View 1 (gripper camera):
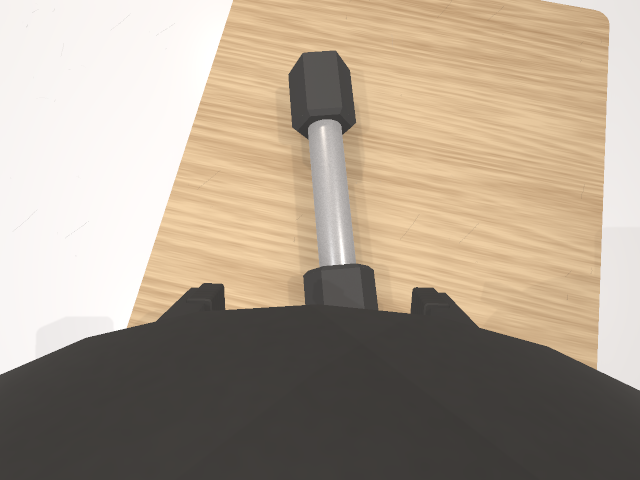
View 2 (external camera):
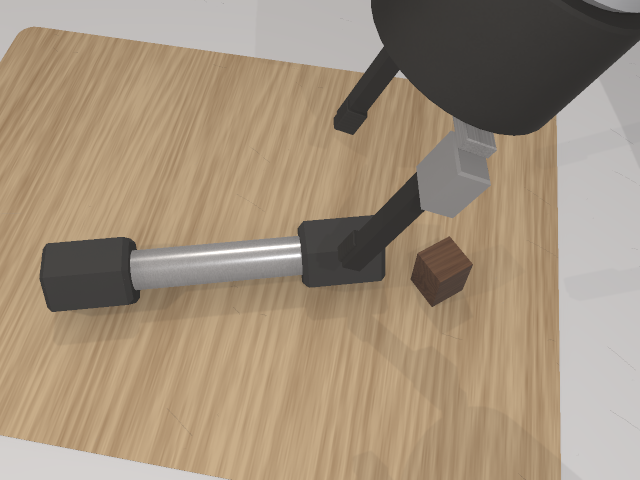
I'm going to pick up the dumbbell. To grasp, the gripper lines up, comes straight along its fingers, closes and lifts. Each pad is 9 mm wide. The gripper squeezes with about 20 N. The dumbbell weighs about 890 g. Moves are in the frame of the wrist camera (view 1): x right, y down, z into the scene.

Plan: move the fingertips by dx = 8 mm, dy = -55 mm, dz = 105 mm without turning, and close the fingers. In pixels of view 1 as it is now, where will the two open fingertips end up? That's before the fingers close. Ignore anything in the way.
[280, 193] and [381, 195]

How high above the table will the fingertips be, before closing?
14 mm

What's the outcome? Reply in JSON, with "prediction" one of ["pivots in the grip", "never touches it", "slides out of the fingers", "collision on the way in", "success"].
{"prediction": "success"}

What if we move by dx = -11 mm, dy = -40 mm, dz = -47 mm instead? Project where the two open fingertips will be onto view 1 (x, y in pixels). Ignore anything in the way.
[120, 164] and [418, 170]

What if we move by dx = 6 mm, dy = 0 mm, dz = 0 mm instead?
[241, 297] and [427, 301]

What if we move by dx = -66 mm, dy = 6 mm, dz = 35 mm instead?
[111, 298] and [256, 301]

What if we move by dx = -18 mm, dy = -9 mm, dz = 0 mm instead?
[179, 274] and [365, 278]

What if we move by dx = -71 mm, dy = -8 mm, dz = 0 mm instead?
[38, 277] and [224, 281]

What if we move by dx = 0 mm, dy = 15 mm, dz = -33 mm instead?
[191, 370] and [443, 375]

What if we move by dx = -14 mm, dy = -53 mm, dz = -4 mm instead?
[184, 155] and [377, 159]

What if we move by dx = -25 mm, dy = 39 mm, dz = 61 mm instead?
[212, 347] and [337, 350]
